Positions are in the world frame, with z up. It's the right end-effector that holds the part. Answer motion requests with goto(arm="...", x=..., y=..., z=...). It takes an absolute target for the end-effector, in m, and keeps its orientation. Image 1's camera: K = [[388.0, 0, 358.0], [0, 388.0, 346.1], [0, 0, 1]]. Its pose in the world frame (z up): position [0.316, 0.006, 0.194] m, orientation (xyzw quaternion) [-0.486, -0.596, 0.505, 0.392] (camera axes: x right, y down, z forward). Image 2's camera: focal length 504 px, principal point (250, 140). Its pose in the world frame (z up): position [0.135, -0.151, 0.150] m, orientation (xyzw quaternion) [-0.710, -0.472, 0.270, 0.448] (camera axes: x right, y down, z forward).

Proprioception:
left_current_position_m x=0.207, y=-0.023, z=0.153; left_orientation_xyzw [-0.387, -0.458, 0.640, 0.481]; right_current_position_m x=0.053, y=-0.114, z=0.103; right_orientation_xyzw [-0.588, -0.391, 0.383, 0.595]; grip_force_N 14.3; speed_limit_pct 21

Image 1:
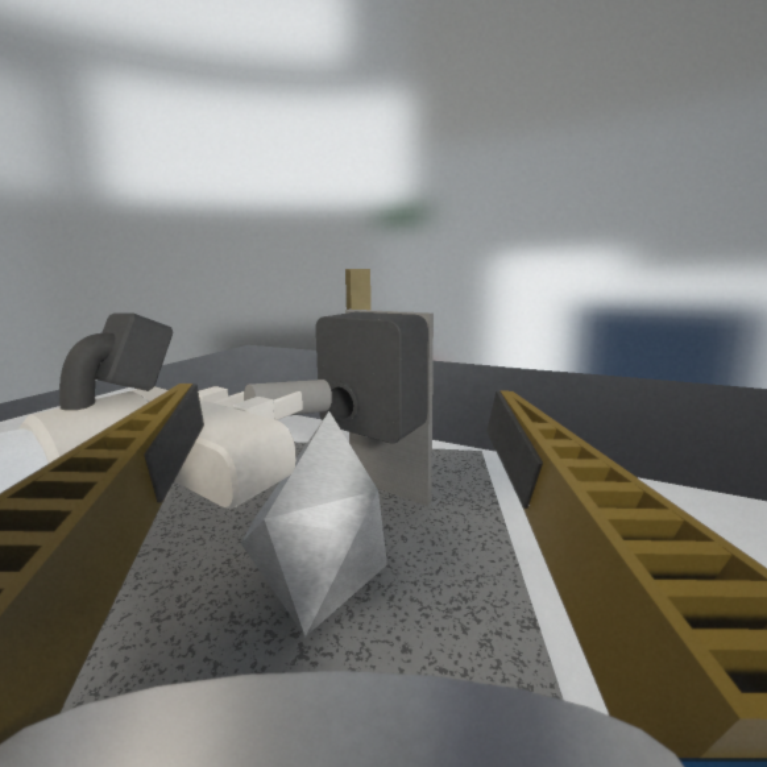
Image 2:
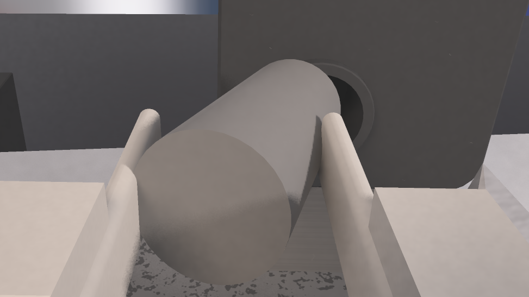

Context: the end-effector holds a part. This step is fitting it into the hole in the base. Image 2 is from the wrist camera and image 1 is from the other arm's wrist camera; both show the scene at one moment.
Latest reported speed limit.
21%
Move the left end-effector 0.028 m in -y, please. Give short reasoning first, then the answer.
Now at x=0.207, y=-0.023, z=0.153
Move by x=0.000, y=-0.028, z=0.000
x: 0.207 + 0.000 = 0.207
y: -0.023 - 0.028 = -0.051
z: 0.153 + 0.000 = 0.153
Answer: goto(arm="left", x=0.207, y=-0.051, z=0.153)
